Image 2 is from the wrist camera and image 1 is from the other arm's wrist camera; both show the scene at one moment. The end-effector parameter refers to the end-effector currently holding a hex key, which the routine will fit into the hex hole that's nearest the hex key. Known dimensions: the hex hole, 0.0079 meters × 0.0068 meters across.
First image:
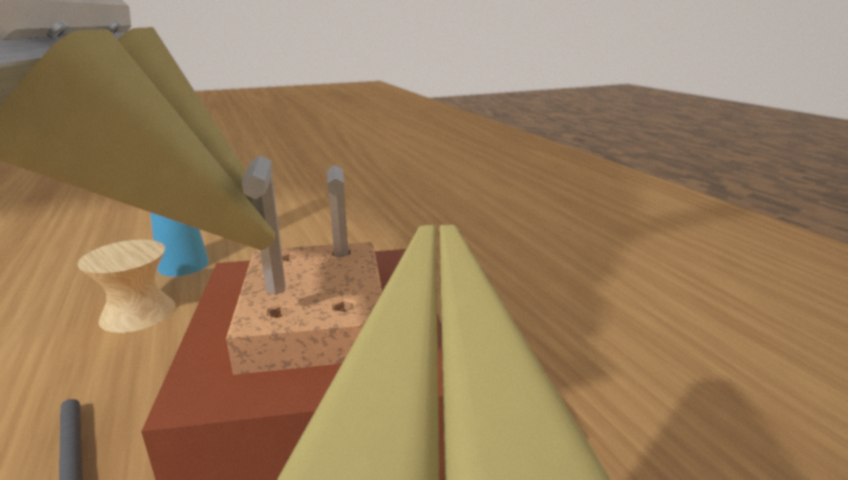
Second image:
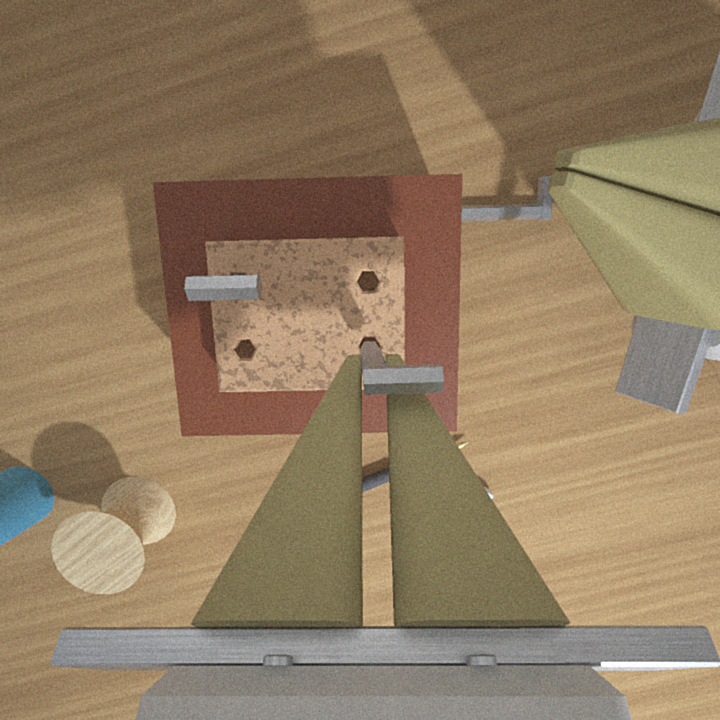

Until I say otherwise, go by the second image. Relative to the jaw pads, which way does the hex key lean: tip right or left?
Left
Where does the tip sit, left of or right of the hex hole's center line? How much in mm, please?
0 mm
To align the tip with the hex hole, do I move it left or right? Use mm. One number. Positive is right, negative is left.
0
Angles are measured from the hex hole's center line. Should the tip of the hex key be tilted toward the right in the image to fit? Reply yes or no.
yes
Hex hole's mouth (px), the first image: (279, 310)
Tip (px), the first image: (276, 290)
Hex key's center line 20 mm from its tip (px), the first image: (269, 236)
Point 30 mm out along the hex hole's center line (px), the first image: (268, 230)
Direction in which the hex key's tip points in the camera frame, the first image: [-0.01, 0.90, 0.44]
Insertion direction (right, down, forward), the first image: [0.00, 0.91, 0.41]
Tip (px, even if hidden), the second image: (369, 350)
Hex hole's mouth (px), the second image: (369, 346)
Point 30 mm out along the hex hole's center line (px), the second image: (370, 364)
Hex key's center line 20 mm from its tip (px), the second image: (373, 362)
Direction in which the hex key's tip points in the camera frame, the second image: [-0.03, -0.20, 0.98]
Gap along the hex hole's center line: 8 mm
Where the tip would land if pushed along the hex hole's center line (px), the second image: (369, 346)
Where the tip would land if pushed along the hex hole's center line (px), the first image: (279, 311)
